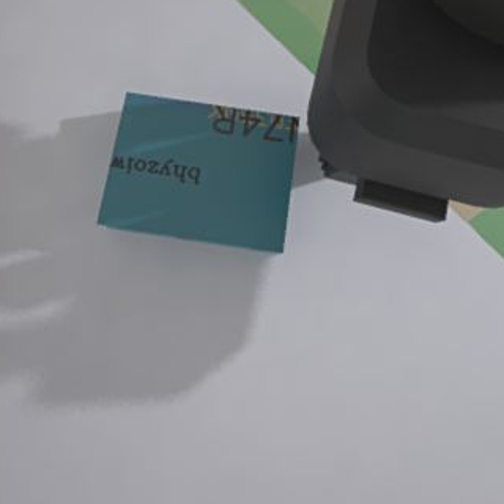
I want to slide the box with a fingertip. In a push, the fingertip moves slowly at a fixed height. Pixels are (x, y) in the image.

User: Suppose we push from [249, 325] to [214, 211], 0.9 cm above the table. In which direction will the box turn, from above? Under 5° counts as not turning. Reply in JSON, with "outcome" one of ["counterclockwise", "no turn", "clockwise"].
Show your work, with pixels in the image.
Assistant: In the image, it goes mostly up.
The center of mass is at [202, 174].
The push's line passes through the center of mass.
Pushing up, through the center of mass, slides it with almost no turn.
Answer: {"outcome": "no turn"}
